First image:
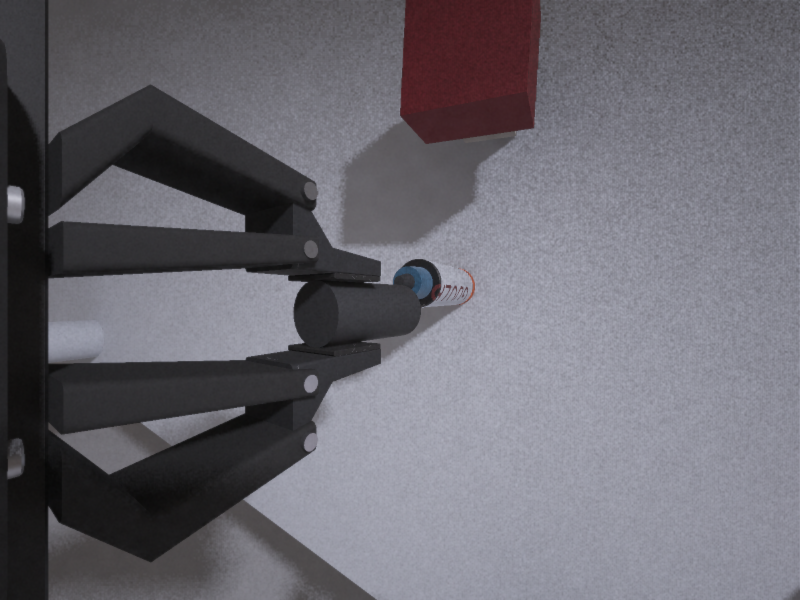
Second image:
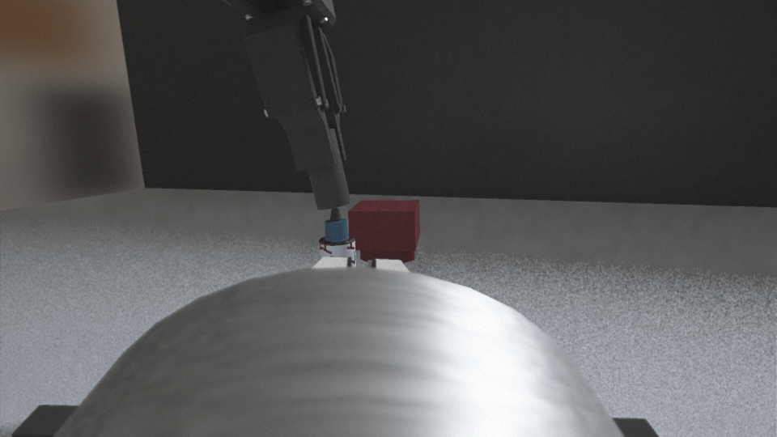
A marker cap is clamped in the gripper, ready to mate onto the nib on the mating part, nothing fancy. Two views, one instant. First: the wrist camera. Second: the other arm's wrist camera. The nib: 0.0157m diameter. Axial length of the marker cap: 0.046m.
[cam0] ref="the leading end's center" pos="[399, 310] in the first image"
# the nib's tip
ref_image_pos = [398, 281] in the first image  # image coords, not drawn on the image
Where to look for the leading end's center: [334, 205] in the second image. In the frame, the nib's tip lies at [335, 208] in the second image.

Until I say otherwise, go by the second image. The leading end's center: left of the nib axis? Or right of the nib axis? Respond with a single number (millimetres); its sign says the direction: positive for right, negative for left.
-0.6

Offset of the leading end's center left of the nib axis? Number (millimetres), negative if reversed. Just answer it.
0.6

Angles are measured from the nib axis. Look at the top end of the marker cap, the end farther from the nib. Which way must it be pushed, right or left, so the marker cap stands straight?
Right

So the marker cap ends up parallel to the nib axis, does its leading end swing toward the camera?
No

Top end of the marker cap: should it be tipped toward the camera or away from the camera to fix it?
toward

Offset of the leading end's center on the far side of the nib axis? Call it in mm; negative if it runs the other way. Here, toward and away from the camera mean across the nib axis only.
-12.4

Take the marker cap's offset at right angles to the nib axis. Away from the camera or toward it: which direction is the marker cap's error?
Toward the camera.
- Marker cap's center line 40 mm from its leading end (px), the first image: [328, 313]
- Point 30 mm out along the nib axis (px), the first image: [361, 278]
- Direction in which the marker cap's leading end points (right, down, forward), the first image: [0.59, 0.00, 0.81]
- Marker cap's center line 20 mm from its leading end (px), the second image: [326, 174]
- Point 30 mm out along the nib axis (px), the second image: [332, 161]
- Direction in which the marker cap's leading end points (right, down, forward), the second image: [0.20, 0.96, 0.17]
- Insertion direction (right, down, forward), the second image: [0.03, 0.98, 0.20]
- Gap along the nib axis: 3.9 mm
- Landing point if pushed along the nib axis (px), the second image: [334, 211]
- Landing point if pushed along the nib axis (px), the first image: [403, 309]

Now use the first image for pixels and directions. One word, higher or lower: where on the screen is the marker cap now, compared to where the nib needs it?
lower

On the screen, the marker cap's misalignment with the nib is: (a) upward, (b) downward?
(b) downward
